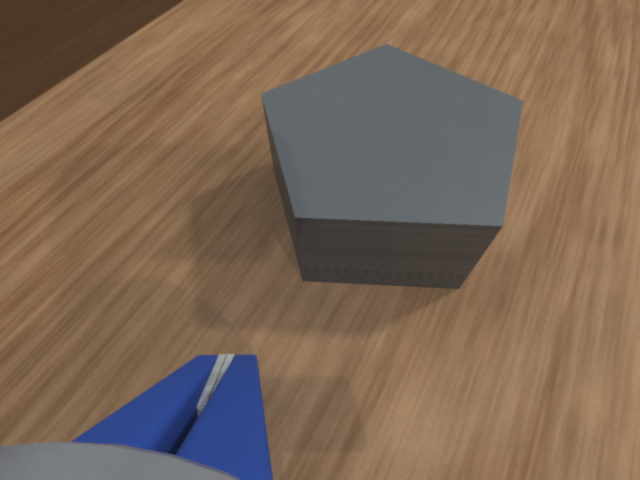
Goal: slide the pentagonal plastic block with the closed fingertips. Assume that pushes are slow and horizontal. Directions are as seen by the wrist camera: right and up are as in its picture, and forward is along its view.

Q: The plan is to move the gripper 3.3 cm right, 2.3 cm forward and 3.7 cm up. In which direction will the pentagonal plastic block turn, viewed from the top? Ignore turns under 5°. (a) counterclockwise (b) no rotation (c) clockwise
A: b
